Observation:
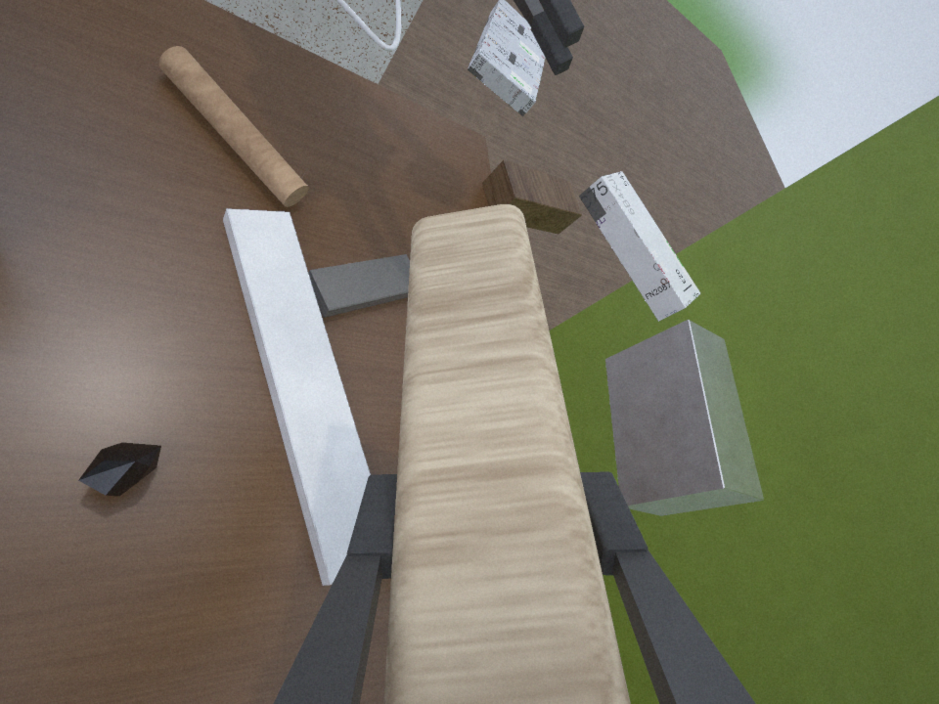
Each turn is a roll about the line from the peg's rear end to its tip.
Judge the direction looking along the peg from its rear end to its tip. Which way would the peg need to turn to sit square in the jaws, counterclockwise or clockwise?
Clockwise
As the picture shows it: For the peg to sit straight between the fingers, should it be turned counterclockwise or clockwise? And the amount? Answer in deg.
Clockwise, 10 deg
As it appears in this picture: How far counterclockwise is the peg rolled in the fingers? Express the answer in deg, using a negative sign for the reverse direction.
10
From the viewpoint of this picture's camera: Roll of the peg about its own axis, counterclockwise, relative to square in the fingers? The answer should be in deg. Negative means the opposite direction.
10
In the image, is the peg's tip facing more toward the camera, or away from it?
Away
